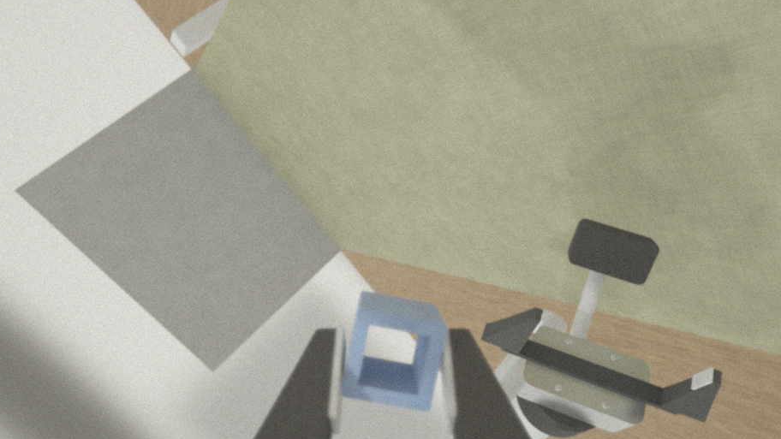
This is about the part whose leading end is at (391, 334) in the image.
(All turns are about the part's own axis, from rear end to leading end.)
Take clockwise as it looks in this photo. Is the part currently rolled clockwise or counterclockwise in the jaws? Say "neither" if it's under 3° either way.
clockwise
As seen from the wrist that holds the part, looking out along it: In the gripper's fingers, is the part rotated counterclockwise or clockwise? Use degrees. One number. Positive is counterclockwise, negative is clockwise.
-11
